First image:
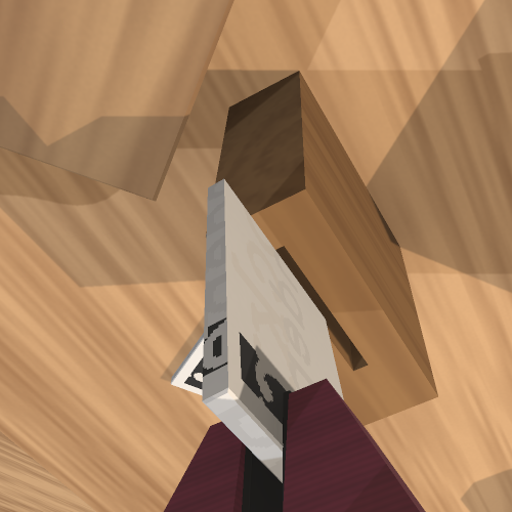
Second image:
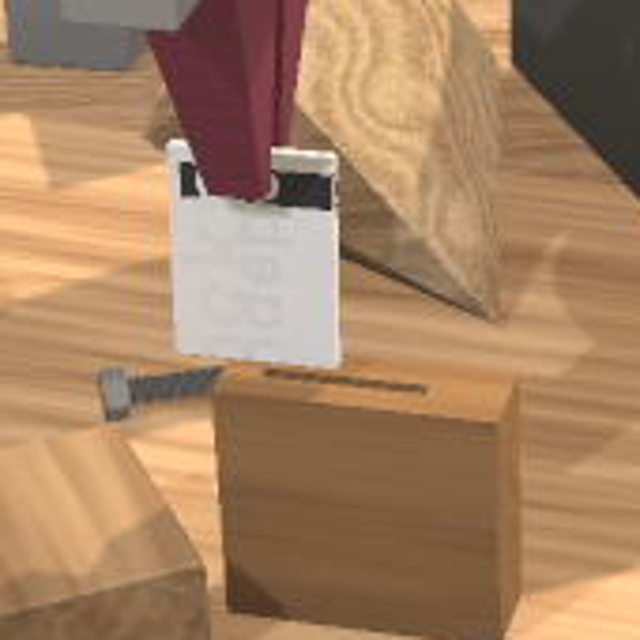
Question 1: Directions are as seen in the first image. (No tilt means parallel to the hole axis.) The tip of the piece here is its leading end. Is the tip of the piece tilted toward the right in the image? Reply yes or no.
no
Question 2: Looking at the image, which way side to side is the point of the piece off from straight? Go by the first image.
Left
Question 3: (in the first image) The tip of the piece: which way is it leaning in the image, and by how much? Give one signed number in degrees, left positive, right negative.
5°
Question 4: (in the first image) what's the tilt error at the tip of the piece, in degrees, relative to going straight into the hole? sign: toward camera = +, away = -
-3°
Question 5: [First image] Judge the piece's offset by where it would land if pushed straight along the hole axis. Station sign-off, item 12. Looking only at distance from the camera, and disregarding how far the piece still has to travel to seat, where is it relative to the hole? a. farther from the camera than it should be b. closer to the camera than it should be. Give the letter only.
b
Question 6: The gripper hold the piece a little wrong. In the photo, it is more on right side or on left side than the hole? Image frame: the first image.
Left side
